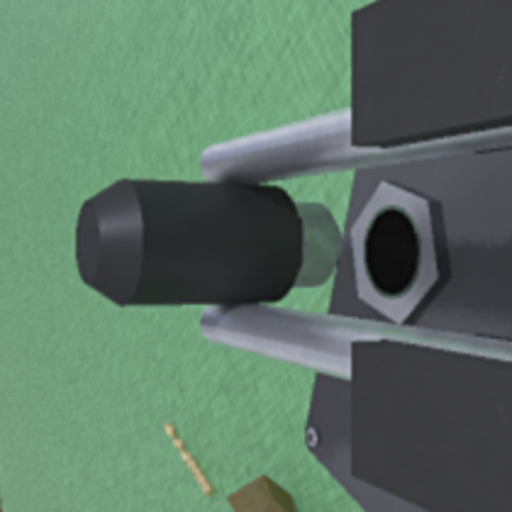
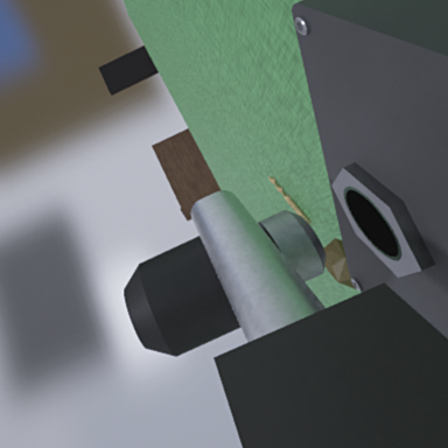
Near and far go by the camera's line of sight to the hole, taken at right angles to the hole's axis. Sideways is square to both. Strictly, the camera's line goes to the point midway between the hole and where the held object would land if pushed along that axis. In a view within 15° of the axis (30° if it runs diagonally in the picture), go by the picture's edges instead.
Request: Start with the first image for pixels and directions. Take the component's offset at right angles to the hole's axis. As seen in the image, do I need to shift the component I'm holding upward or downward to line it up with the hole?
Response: downward

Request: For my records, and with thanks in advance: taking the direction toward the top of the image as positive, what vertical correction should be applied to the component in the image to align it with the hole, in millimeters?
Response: -1.6 mm

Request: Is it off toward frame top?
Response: Yes

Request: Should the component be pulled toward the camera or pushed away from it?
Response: pulled

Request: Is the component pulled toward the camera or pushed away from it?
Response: pushed

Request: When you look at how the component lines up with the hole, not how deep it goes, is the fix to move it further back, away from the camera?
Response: No
